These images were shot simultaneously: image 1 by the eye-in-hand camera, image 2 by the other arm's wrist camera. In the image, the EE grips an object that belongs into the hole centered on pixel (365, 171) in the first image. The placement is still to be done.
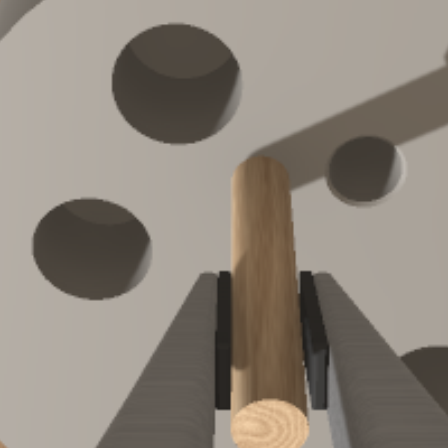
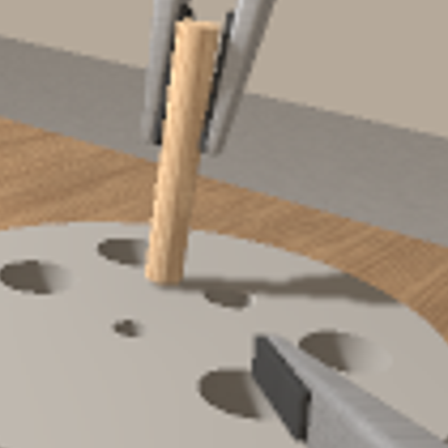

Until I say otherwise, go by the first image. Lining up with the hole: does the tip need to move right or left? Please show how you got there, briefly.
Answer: Tip at (260, 181), hole at (365, 171)
Gap along the axis ≈ 1.9 mm
Pushed straight in, it lands at (260, 176)
Its miss has a component of 105.4 px left
Scale that way ≈ 5.56 px/mm
Offset = 105.4 / 5.56 = 19.0 mm
Final answer: right
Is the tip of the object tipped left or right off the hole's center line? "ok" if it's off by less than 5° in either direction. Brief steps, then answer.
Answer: Tip at (260, 181)
50 mm back along its center line: (266, 349)
If it were straight, that would be at (266, 349)
The difference has a component of 0.0 px right
At about 6.88 px/mm, that's 0.0 / 6.88 = 0.0 mm
Its back end leans asin(0.0 / 50) = 0° that way
Final answer: ok
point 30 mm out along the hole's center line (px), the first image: (382, 262)
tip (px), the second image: (163, 276)
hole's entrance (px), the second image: (229, 296)
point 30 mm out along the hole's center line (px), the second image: (248, 191)
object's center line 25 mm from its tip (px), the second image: (175, 190)
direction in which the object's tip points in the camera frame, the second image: [-0.07, 0.88, 0.46]
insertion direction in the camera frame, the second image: [-0.07, 0.88, 0.46]
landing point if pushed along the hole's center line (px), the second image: (162, 282)
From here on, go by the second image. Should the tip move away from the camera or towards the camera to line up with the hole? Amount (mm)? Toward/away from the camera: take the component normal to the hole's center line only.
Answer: 3.1 mm towards
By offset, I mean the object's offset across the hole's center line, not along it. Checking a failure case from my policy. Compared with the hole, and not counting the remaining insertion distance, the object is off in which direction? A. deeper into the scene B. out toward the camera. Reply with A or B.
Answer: A
